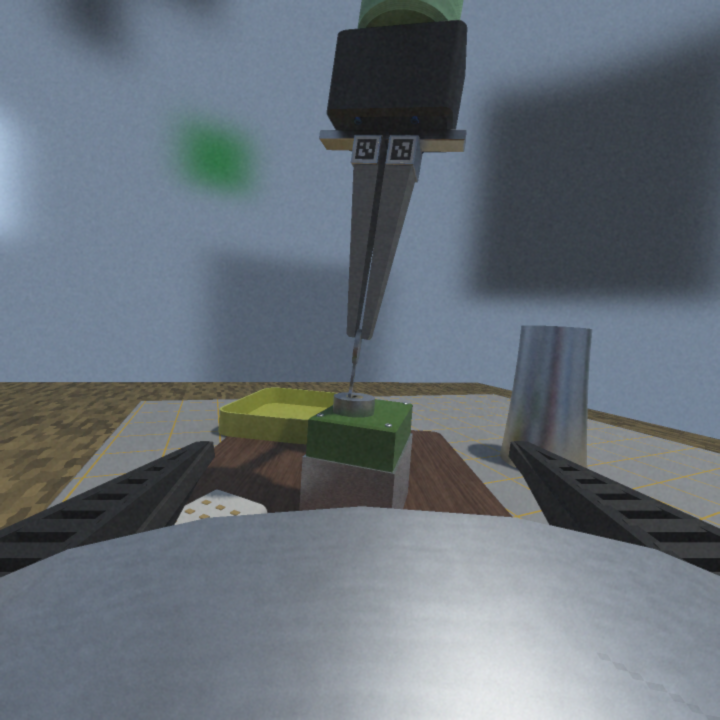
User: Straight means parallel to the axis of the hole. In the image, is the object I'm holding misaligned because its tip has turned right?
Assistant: No
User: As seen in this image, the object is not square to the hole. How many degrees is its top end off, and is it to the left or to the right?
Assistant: 5 degrees, to the right
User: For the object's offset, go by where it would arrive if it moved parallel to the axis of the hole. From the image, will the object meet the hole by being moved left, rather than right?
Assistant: No
